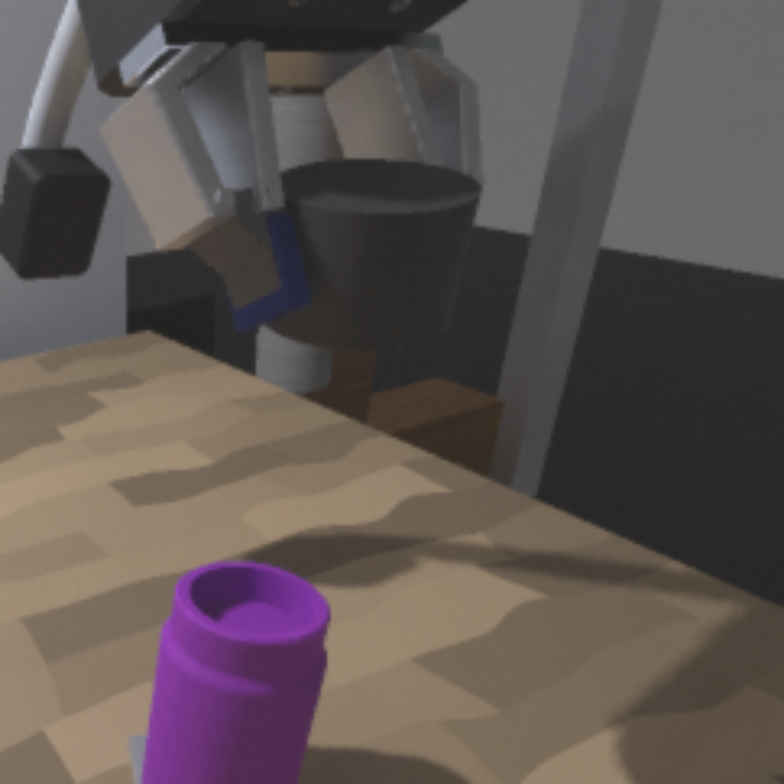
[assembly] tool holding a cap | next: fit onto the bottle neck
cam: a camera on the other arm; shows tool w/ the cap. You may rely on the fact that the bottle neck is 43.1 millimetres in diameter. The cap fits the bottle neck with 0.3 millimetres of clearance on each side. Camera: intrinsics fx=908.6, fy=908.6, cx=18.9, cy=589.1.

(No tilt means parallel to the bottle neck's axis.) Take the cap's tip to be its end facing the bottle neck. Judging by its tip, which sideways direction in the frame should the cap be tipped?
Left
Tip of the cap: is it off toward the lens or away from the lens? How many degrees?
Away from the lens, 7.6°
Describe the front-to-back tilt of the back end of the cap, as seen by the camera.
Leaning toward the camera
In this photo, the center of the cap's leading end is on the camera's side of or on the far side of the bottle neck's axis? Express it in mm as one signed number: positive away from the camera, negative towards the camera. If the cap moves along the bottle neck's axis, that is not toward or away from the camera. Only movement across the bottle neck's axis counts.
22.6
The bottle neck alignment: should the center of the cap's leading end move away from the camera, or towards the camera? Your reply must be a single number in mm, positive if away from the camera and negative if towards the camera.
-22.6
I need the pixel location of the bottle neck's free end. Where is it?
(252, 598)
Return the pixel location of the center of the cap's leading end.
(349, 314)
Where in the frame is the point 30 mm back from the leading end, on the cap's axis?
(371, 189)
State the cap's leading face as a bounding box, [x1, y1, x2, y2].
[255, 281, 448, 352]
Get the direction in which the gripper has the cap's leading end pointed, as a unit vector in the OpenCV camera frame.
[0.05, 0.79, 0.62]
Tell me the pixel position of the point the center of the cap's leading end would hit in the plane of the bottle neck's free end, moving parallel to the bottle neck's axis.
(294, 566)
